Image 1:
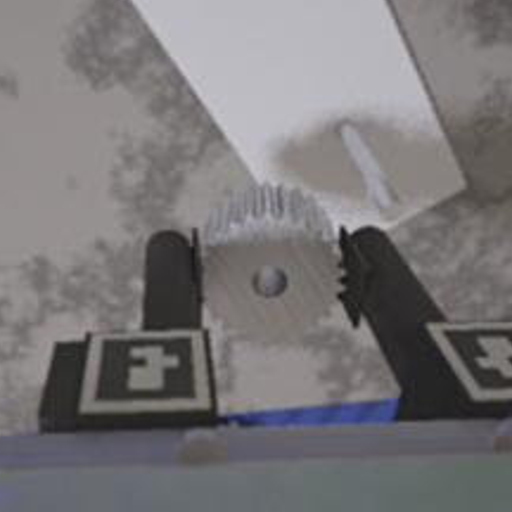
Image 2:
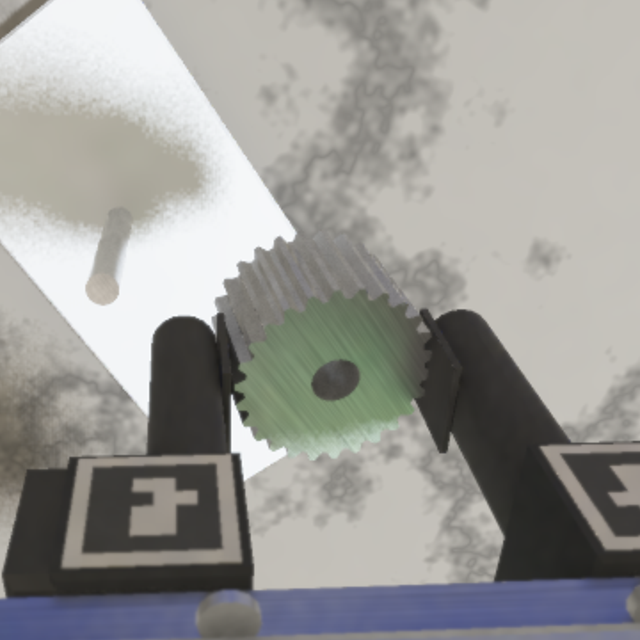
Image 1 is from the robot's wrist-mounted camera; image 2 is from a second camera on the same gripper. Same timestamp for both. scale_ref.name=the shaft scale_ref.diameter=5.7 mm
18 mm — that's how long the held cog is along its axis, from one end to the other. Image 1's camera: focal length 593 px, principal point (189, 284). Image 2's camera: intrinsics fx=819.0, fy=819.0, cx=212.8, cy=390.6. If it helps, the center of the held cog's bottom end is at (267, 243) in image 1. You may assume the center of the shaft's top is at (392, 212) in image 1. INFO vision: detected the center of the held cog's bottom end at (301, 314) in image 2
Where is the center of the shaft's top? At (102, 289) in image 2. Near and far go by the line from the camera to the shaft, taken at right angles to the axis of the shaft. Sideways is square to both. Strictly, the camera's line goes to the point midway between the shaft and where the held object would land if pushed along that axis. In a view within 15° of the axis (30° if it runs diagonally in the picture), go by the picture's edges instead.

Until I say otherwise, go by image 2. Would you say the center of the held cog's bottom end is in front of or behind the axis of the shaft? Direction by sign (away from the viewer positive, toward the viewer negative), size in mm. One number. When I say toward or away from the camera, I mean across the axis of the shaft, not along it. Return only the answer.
2.4

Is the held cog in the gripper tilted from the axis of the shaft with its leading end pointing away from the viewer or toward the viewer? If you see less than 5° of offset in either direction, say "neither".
toward

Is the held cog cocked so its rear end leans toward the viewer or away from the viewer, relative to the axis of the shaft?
away

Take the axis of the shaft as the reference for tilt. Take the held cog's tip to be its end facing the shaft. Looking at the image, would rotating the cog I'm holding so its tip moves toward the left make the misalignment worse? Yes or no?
Yes

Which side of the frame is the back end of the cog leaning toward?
Right

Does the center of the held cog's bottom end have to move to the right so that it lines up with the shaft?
no

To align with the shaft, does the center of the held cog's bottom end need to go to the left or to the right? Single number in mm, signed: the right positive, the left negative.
-31.5
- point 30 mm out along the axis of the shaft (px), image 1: (440, 293)
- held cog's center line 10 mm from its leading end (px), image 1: (268, 263)
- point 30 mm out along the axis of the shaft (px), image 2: (84, 361)
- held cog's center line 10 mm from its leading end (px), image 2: (319, 349)
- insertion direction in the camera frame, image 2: [-0.04, -0.43, 0.90]
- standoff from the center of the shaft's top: 12.4 mm
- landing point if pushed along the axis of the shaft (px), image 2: (291, 289)
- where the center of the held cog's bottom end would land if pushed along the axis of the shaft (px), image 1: (259, 213)
